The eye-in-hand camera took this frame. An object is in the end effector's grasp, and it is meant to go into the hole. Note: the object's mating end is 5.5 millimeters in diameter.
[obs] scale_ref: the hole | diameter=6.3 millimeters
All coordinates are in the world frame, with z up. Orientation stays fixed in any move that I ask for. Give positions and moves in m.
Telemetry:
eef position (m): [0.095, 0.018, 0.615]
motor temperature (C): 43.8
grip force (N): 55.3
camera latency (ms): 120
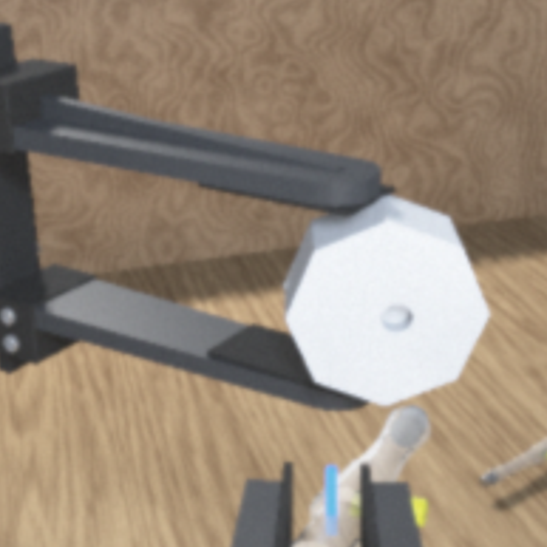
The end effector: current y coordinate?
0.018

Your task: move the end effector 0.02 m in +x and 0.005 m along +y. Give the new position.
[0.115, 0.023, 0.615]

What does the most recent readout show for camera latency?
120 ms
